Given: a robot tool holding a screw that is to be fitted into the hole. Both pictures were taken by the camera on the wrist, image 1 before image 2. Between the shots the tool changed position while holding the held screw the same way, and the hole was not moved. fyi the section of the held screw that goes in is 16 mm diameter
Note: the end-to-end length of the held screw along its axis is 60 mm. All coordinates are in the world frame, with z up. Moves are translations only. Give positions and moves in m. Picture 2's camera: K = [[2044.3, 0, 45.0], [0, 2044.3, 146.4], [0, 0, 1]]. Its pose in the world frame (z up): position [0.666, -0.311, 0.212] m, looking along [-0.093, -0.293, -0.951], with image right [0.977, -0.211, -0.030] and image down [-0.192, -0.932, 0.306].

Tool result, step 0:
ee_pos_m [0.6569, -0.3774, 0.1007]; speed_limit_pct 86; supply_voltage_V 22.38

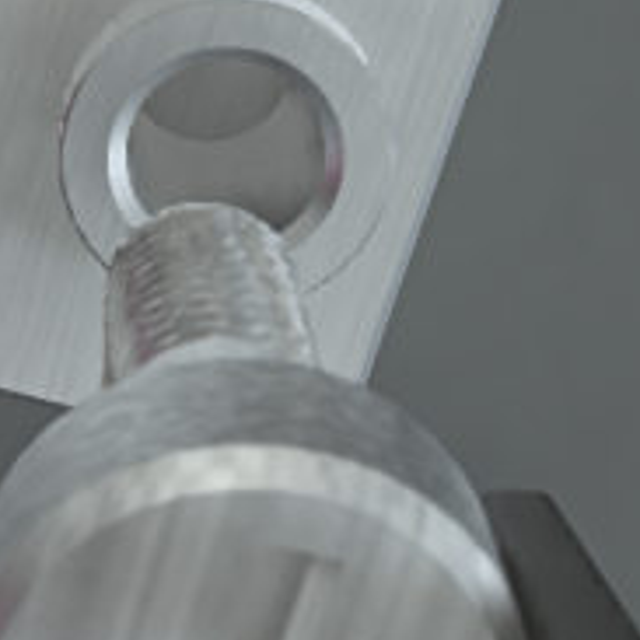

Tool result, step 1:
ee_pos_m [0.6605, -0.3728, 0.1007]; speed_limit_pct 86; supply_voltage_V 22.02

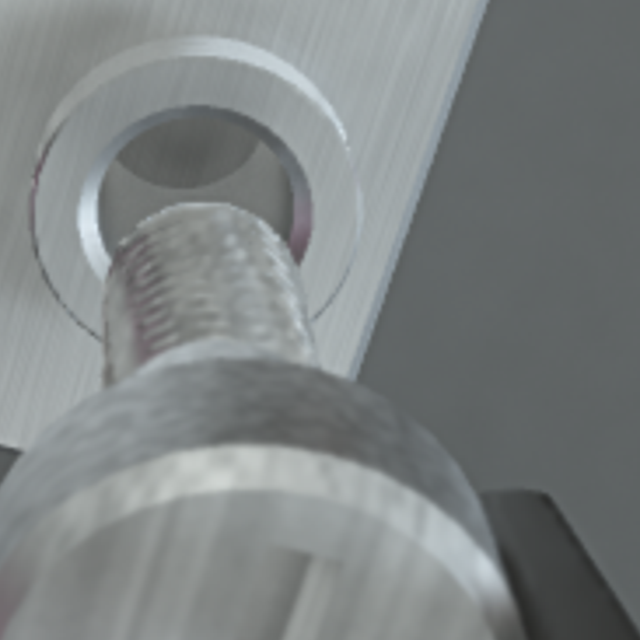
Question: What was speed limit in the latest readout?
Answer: 86%

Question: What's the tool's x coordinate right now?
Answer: 0.6605
